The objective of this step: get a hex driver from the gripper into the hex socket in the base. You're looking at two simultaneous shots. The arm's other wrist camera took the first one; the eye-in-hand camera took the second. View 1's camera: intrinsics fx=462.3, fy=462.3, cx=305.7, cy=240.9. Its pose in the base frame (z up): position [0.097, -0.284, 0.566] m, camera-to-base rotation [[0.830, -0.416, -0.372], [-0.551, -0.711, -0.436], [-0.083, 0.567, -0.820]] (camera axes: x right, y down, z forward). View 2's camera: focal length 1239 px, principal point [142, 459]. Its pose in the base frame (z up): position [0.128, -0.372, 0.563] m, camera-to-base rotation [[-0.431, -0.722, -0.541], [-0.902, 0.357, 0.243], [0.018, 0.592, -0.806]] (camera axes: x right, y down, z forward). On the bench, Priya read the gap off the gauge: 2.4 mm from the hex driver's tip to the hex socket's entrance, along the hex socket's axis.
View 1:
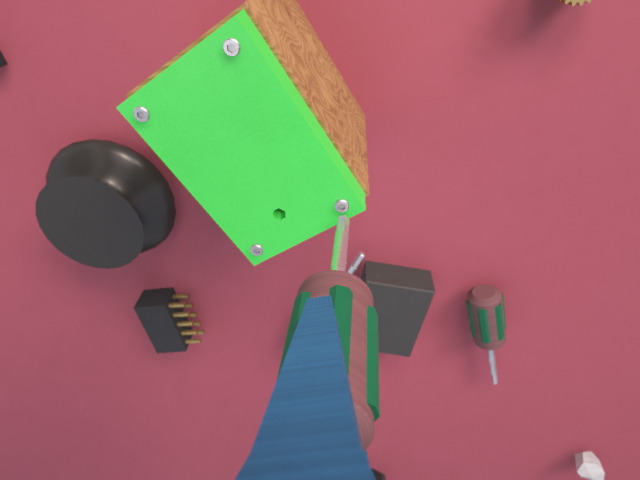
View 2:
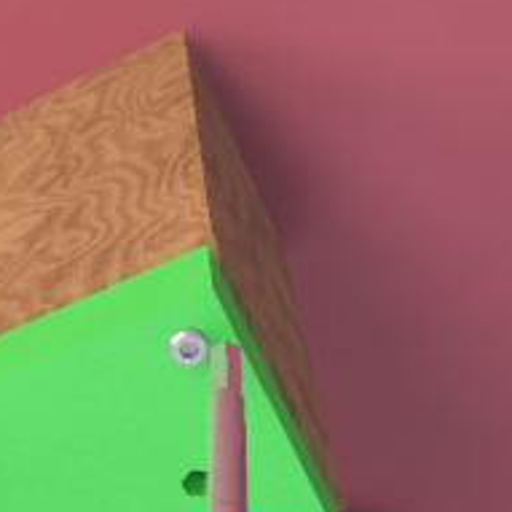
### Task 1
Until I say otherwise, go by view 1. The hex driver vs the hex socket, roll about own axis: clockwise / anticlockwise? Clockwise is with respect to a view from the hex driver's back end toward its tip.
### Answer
clockwise
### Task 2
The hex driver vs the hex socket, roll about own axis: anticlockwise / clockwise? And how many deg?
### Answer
21 degrees clockwise
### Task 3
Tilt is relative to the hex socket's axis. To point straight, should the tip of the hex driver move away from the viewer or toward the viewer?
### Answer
toward
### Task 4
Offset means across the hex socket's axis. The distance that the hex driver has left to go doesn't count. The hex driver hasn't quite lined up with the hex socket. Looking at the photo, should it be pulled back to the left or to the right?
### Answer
It should be pulled back to the left.
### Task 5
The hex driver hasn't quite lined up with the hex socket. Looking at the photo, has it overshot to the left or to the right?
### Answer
It has overshot to the right.
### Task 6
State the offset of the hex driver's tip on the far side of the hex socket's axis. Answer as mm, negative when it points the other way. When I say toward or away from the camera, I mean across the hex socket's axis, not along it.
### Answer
-3
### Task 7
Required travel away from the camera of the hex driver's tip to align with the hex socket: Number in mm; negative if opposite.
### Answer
+3
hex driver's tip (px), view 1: [343, 219]
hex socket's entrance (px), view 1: [279, 214]
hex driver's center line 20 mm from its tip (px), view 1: [339, 253]
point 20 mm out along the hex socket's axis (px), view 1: [270, 249]
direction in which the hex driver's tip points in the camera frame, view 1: [0.12, -0.51, 0.85]
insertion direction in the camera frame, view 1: [0.08, -0.57, 0.82]
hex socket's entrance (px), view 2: [198, 483]
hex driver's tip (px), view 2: [226, 353]
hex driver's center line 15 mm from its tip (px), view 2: [227, 430]
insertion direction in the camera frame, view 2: [-0.02, -0.59, 0.81]
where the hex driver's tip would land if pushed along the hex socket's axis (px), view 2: [224, 342]
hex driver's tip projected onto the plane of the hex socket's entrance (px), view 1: [343, 216]
